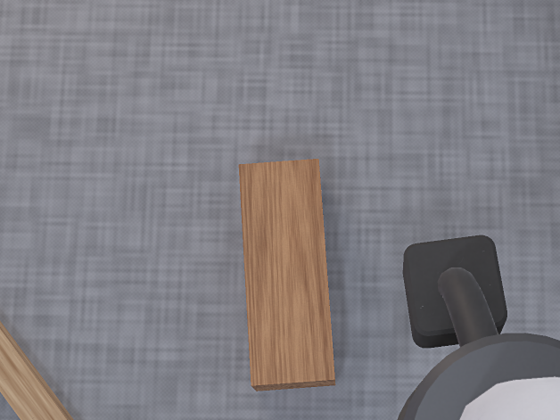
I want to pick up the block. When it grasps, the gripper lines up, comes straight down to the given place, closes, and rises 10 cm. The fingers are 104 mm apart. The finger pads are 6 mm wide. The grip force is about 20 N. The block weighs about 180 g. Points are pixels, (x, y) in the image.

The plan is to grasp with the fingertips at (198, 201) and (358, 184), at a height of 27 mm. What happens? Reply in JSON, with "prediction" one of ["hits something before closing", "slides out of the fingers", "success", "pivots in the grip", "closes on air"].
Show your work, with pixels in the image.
Way in: clear.
The fingers overlap it by 14 mm from their tips.
Width at the pads: 50 mm
Once gripped, the pads press on it head-on.
Weight: about 180 g
Center of mass: (287, 275), 53 mm horizontally from the middle of where it's gripped
The pads can hold that.
Answer: {"prediction": "success"}
